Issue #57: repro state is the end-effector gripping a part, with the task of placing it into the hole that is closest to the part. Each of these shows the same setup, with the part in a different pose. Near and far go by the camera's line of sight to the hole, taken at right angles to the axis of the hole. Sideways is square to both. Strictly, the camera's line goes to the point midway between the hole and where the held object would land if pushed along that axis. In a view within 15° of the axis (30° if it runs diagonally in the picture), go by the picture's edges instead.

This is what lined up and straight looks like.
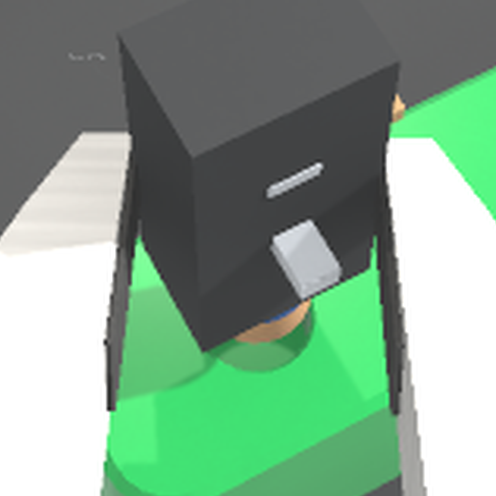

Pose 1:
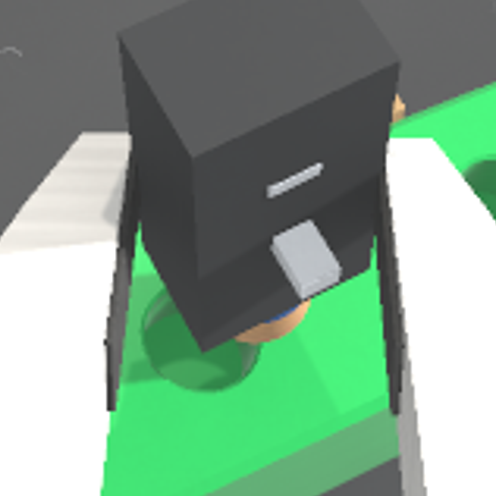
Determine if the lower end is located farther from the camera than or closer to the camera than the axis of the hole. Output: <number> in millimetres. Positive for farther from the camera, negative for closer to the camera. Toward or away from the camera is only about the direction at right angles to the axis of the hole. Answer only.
4.8
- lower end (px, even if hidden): (254, 292)
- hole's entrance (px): (201, 334)

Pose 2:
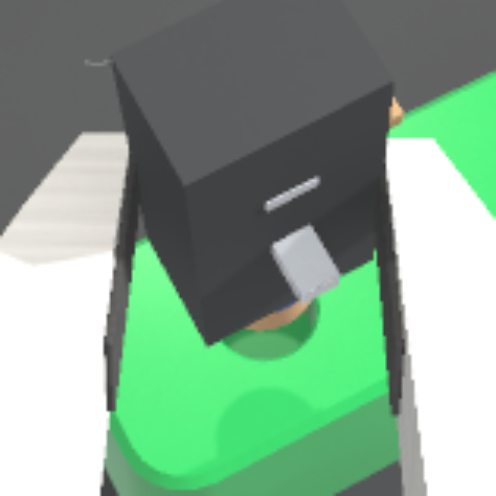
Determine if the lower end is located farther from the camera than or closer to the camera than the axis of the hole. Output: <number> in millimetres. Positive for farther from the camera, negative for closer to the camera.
-3.9
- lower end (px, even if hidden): (260, 278)
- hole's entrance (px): (262, 307)

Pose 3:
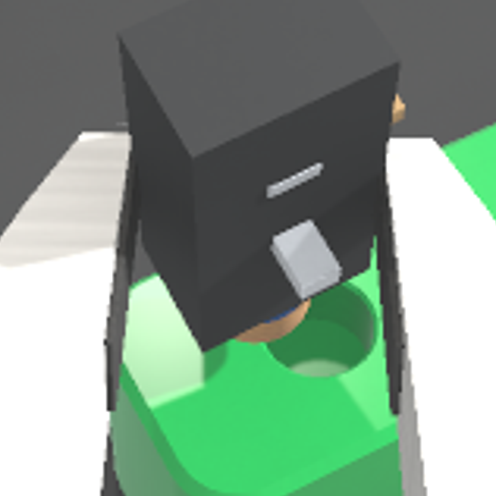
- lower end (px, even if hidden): (254, 292)
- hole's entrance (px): (317, 324)

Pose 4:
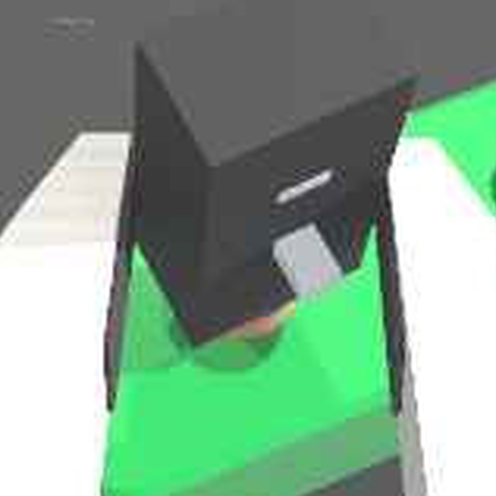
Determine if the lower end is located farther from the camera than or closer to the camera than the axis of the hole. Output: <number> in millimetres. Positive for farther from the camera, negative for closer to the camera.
1.3
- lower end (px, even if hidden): (241, 286)
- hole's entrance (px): (224, 316)

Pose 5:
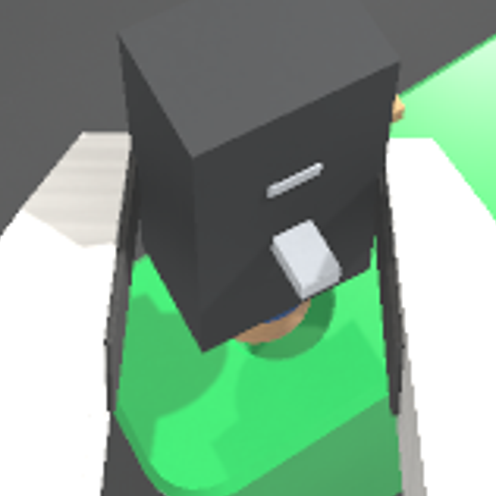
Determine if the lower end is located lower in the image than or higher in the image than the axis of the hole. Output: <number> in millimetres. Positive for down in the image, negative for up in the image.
2.3
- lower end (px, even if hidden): (254, 292)
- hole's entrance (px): (277, 304)

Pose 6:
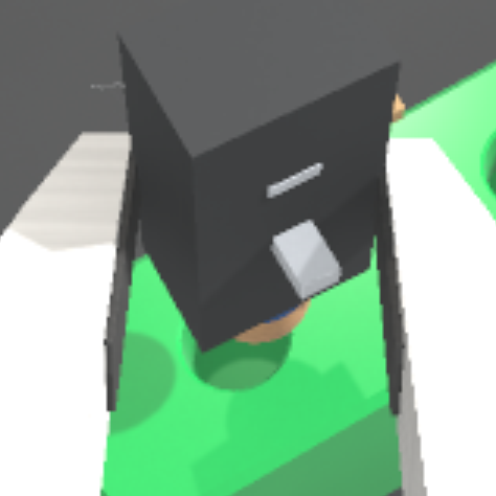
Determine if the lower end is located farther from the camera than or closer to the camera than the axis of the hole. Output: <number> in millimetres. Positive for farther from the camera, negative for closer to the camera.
-1.6
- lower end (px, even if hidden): (254, 292)
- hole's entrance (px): (234, 336)

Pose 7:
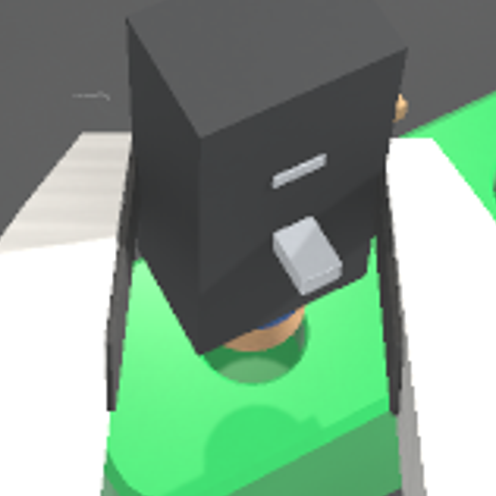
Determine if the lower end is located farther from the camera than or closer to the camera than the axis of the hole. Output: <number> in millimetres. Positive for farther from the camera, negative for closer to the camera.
-4.1
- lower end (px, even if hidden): (249, 301)
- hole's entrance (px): (251, 331)
